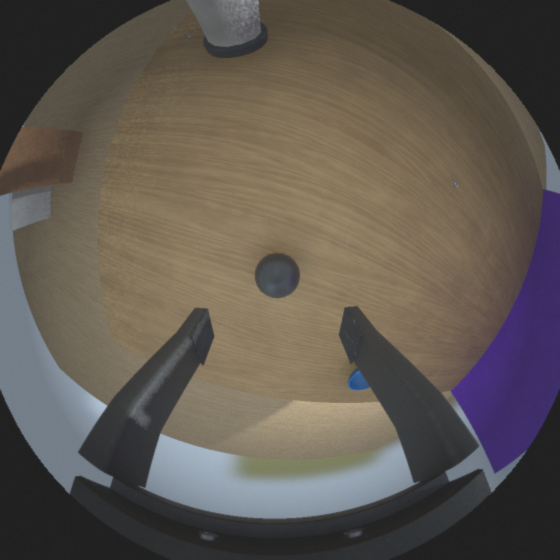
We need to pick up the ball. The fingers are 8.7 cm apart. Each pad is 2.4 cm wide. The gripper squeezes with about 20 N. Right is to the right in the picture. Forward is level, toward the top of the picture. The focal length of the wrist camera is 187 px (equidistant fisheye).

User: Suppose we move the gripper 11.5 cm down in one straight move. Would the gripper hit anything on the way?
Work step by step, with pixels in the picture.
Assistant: Path of the gripper's tip: [276, 323] to [275, 264]
Height above the table: 13.0 cm to 1.5 cm
Nothing is in the way.
Answer: No.

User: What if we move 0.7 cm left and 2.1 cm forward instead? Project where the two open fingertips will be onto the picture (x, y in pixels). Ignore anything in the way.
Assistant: [195, 295] and [336, 294]

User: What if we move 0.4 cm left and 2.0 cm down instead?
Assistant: [214, 307] and [329, 306]

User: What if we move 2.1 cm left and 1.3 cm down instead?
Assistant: [190, 311] and [307, 312]

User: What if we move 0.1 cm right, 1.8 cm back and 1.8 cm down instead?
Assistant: [223, 327] and [332, 326]

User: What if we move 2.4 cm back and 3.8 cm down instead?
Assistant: [228, 319] and [324, 318]

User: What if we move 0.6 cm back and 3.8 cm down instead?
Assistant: [225, 301] and [327, 300]

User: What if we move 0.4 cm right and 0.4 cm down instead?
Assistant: [218, 319] and [344, 318]

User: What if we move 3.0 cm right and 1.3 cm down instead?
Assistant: [256, 312] and [371, 308]
